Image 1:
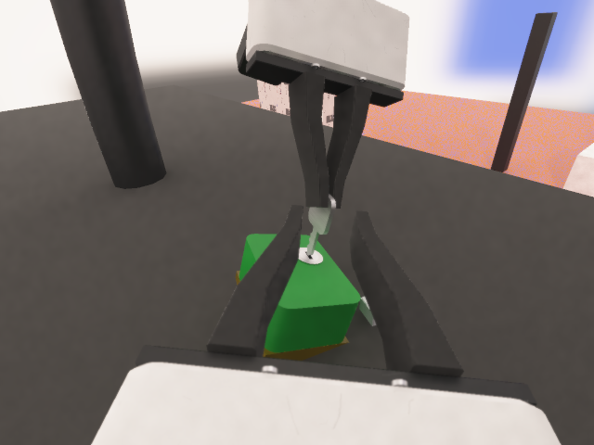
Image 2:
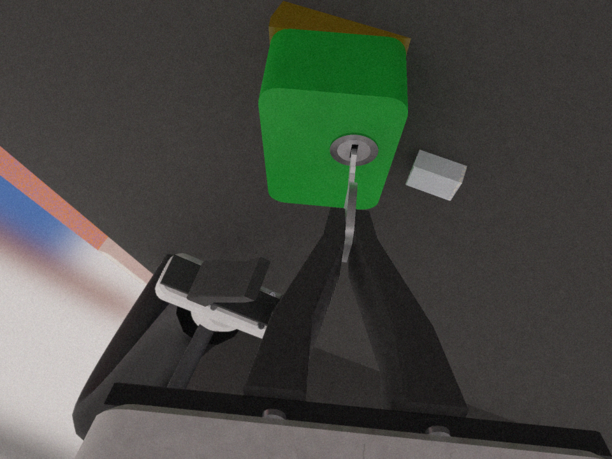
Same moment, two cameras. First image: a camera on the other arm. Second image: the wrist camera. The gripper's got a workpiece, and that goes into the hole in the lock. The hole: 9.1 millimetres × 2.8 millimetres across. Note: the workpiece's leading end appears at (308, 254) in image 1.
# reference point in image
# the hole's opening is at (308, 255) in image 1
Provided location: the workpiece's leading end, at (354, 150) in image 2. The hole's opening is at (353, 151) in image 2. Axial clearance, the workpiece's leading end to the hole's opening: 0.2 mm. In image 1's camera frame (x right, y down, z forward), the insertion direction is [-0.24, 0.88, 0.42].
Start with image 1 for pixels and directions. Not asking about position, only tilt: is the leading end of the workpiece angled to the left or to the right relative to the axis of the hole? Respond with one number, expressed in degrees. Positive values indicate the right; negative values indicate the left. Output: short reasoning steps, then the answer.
Leading end at (308, 254)
30 mm back along its center line: (319, 217)
If it were straight, that would be at (319, 217)
The difference has a component of 0.5 px to the left
At about 1.49 px/mm, that's 0.5 / 1.49 = 0.3 mm
Its tail end leans asin(0.3 / 30) = 1° that way, so its leading end points to the right
=> +1
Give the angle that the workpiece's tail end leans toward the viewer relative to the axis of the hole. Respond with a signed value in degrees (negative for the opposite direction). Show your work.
If it were straight, the workpiece would be seen about 60° from end-on
It's seen about 58° from end-on
Its tail end leans 60 - 58 = 2° toward the viewer, so its leading end points away from the viewer
=> +2
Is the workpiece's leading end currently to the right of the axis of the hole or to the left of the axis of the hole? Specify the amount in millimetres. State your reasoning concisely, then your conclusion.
Leading end at (308, 254), hole at (308, 255)
Gap along the axis ≈ 0.2 mm
Pushed straight in, it lands at (308, 254)
Its miss has a component of 0.5 px to the left
Scale that way ≈ 1.41 px/mm
Offset = 0.5 / 1.41 = 0.4 mm
=> Left, 0.4 mm
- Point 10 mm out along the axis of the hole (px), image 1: (312, 243)
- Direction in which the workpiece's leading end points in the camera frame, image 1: [-0.22, 0.86, 0.45]
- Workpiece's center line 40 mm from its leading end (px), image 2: (346, 233)
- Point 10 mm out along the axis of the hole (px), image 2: (352, 169)
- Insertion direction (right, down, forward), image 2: [0.09, -0.88, 0.47]
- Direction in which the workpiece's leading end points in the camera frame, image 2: [0.12, -0.89, 0.45]
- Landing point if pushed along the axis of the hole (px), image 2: (354, 150)
